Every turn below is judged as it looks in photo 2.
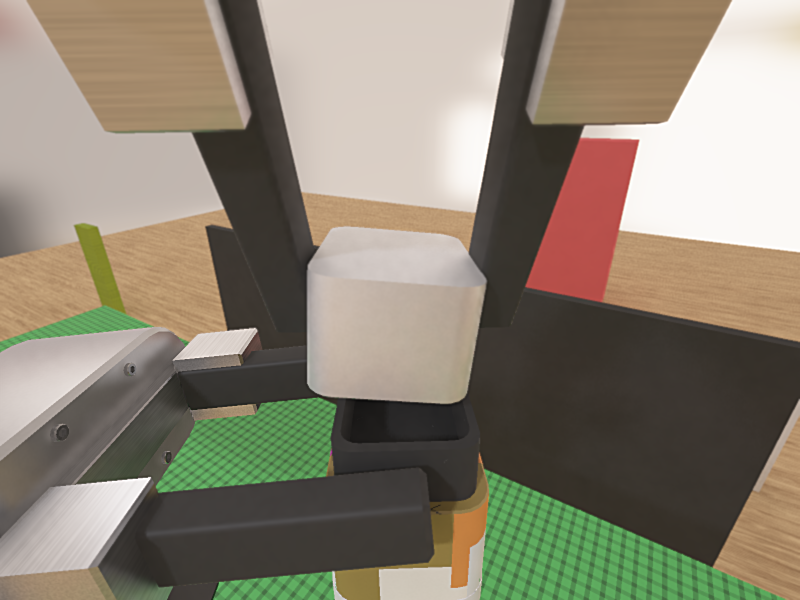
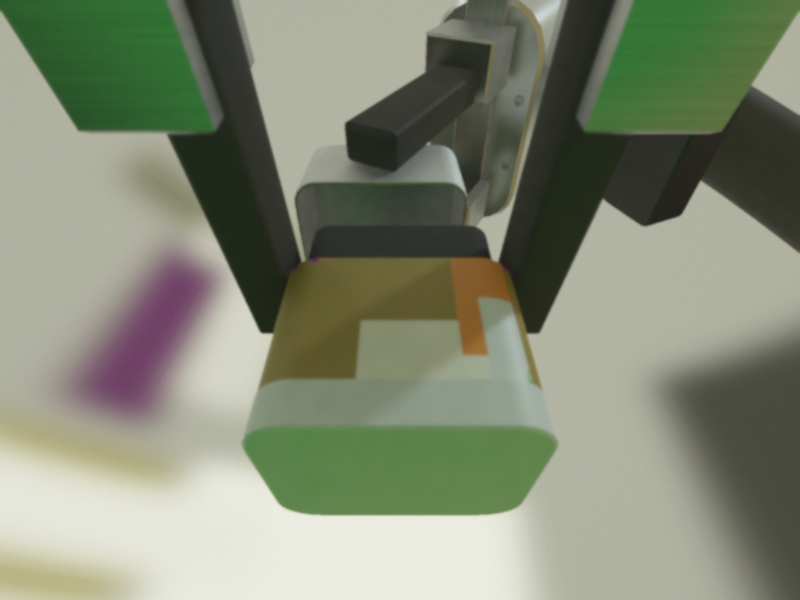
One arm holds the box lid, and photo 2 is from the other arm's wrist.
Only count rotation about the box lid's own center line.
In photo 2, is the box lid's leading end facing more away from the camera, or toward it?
toward

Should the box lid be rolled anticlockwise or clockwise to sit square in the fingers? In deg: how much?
0.0°
